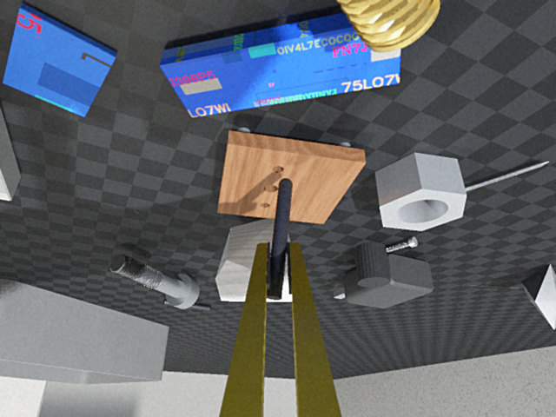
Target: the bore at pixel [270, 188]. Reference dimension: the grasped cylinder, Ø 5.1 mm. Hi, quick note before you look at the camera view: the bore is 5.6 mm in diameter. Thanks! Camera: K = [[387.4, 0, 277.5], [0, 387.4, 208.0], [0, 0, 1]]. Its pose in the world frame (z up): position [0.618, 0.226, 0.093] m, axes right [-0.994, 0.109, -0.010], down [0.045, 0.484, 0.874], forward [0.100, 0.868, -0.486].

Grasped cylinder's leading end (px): (286, 179)
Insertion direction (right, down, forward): [0.01, -0.87, 0.49]
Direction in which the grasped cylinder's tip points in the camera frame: [0.10, -0.89, 0.45]
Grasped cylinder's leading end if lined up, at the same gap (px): (270, 201)
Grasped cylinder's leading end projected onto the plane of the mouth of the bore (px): (286, 165)

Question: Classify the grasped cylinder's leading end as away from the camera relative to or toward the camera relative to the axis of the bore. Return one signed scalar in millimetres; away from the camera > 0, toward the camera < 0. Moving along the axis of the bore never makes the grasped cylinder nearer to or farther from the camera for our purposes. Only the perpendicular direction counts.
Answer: -16.0

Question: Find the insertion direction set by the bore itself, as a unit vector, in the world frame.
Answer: [0.00, 0.00, -1.00]

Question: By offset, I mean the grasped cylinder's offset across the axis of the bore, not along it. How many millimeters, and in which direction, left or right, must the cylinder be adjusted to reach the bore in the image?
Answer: 5.7 mm, left

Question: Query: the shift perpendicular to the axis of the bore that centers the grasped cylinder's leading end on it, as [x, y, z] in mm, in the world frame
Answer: [7.5, 15.2, 0.0]

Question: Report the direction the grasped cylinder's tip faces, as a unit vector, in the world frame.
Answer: [-0.09, -0.03, -1.00]

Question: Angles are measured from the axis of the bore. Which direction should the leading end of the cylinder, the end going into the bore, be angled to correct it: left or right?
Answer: left

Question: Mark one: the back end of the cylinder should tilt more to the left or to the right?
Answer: right

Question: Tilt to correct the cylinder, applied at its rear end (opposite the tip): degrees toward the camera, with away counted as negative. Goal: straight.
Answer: 2°

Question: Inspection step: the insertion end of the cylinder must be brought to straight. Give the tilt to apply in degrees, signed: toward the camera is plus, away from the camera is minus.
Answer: -2°
